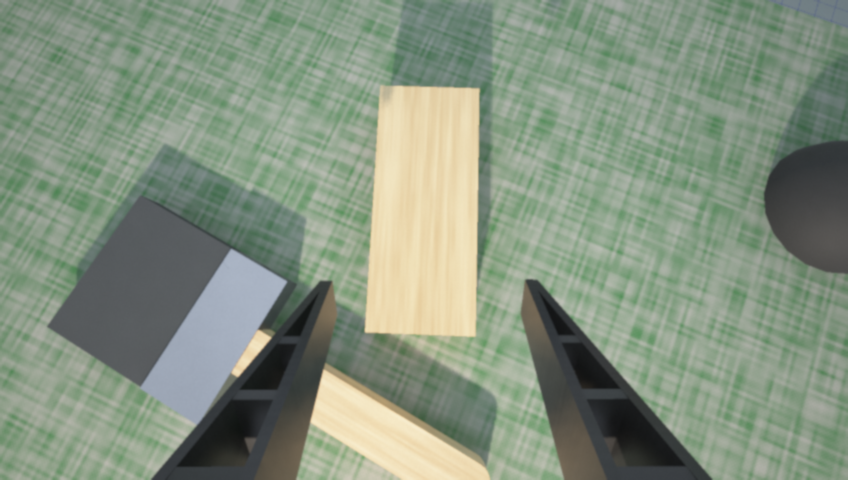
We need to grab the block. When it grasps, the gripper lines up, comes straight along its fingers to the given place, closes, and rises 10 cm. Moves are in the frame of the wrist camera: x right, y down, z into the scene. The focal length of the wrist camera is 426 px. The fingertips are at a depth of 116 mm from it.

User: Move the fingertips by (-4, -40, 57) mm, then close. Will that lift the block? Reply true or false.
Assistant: true

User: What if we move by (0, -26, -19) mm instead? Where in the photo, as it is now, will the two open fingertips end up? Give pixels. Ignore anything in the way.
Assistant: (317, 194) and (542, 193)

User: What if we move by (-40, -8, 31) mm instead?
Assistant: (237, 262) and (384, 261)

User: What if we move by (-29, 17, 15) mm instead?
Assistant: (251, 346) and (417, 345)
